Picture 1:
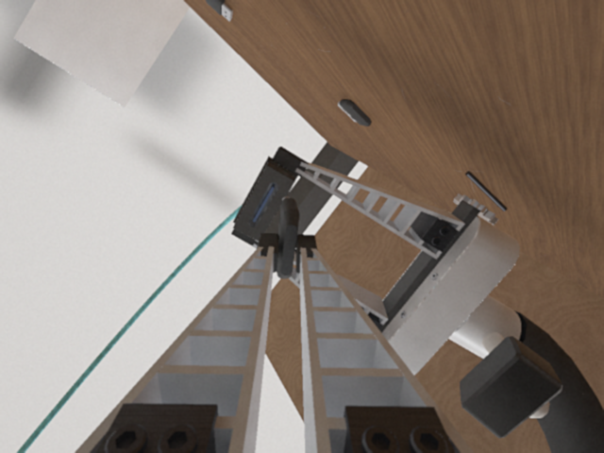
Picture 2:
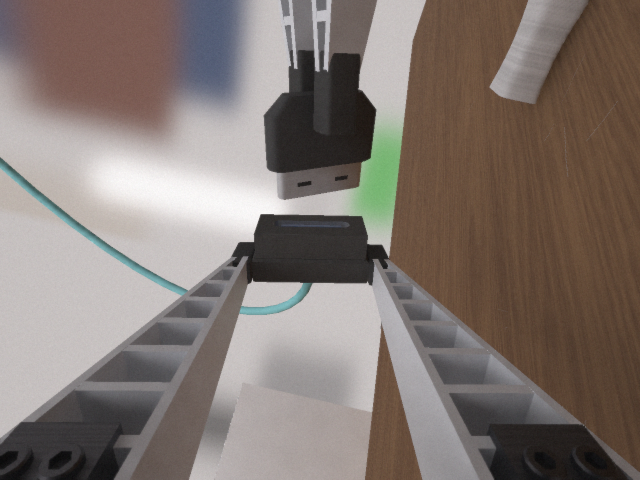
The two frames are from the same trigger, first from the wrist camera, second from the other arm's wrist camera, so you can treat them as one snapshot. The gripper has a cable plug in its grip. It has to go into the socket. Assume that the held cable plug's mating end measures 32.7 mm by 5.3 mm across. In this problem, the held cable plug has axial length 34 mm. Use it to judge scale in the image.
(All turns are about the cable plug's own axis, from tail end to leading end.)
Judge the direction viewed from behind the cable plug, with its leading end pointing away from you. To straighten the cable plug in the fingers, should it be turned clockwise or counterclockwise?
Counterclockwise

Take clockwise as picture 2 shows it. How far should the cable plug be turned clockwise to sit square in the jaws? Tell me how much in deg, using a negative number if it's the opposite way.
-5
